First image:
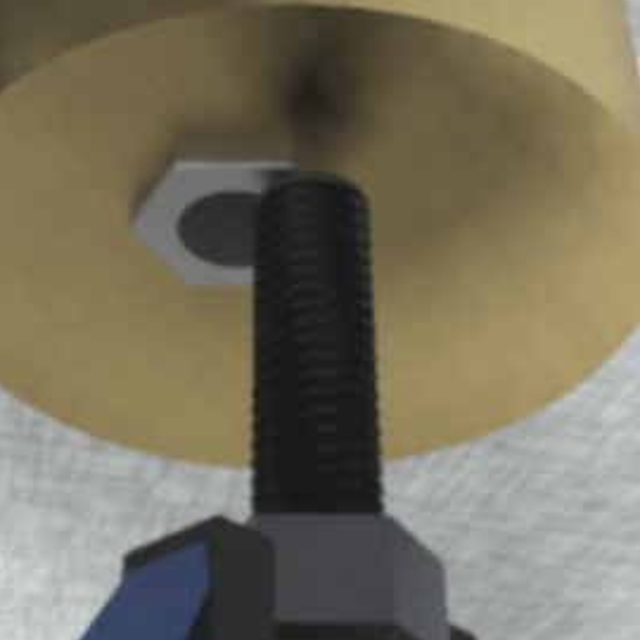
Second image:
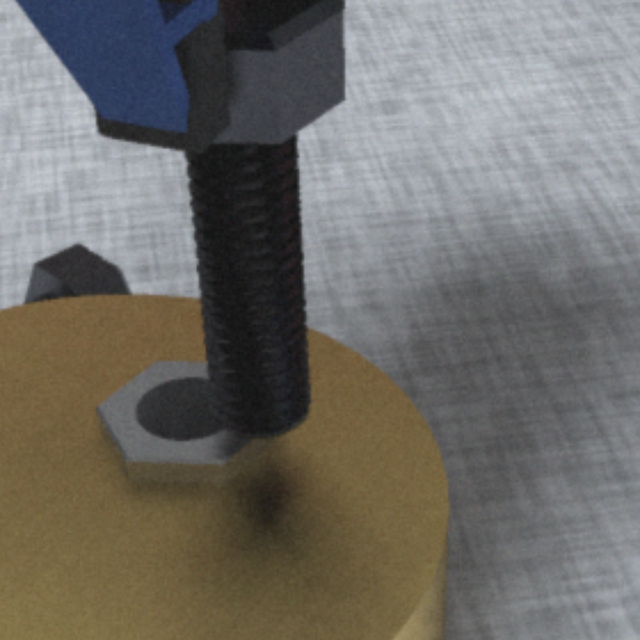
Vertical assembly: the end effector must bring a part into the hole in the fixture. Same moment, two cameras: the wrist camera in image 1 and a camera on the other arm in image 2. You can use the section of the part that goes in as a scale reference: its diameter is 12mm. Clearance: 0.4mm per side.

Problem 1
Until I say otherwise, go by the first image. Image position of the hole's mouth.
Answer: x=236, y=230
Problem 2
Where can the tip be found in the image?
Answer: x=311, y=208
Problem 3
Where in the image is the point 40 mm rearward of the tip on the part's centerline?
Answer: x=318, y=574
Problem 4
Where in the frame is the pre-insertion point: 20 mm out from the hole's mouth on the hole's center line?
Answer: x=233, y=390
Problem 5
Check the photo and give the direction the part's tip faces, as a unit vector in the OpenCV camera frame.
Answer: [0.00, -0.88, 0.47]
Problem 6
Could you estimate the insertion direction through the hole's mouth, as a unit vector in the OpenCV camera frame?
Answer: [0.00, -0.88, 0.47]
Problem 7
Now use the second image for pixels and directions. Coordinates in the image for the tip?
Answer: x=261, y=410
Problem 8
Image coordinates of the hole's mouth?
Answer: x=187, y=408
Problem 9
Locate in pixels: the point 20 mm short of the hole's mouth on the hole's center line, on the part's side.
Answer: x=170, y=265
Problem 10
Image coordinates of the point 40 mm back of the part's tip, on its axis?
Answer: x=236, y=88
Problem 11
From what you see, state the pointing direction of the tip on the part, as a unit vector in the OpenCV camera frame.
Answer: [0.03, 0.74, 0.68]
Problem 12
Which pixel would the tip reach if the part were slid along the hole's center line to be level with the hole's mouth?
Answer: x=262, y=427
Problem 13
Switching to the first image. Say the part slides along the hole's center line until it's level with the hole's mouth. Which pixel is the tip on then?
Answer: x=311, y=188
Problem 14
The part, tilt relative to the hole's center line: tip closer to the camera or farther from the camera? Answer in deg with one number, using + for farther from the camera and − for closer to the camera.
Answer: 0
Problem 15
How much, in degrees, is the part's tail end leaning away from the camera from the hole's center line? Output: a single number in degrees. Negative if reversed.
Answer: 0
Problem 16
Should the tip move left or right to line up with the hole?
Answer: left
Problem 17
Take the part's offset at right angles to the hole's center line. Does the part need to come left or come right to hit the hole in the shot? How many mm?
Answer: Left, 7.7 mm
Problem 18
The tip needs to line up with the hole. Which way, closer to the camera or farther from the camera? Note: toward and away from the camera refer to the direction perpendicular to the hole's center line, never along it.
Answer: farther
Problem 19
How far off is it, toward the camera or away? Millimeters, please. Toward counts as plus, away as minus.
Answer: +6.6 mm
